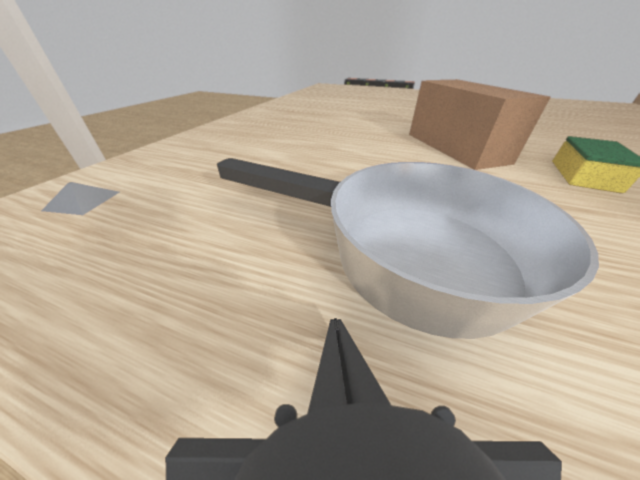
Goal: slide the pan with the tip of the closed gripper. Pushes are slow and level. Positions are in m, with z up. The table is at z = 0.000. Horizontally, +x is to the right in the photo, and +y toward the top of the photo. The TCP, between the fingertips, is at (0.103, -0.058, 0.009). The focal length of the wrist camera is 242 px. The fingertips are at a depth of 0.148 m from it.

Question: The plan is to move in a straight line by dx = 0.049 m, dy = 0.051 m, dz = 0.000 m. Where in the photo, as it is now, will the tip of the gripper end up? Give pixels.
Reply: (395, 269)

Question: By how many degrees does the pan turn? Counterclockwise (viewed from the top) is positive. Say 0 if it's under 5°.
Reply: 0

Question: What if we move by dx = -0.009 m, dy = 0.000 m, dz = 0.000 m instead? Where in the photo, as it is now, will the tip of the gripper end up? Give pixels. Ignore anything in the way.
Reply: (320, 329)

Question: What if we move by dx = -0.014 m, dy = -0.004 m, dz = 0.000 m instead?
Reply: (312, 336)

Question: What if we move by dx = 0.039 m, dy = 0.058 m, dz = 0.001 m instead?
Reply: (380, 262)
